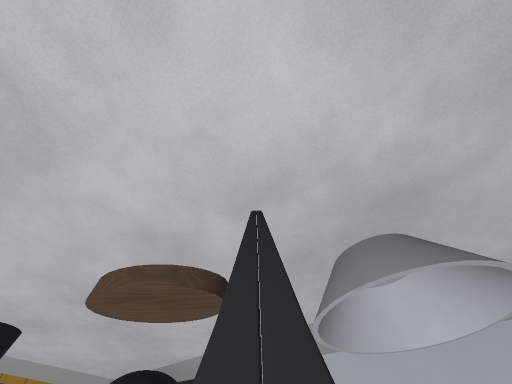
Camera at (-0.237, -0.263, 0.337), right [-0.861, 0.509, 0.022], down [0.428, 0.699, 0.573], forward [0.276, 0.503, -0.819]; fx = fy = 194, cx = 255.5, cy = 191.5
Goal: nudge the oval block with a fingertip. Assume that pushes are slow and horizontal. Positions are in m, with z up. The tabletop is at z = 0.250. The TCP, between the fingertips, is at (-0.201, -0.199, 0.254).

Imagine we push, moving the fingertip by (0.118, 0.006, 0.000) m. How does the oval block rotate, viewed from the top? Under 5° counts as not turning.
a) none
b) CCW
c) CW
b
